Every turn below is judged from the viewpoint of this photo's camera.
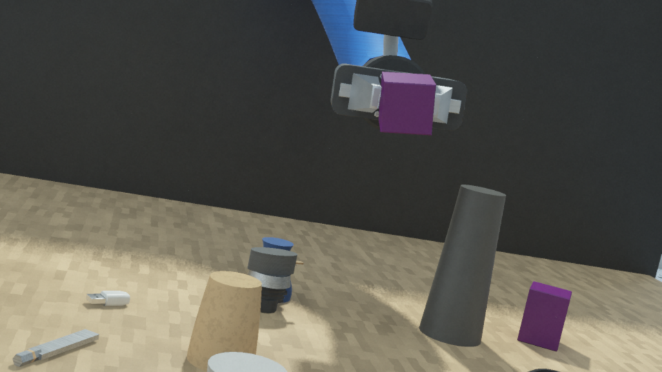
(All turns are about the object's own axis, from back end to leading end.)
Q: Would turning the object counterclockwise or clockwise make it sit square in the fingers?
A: Clockwise
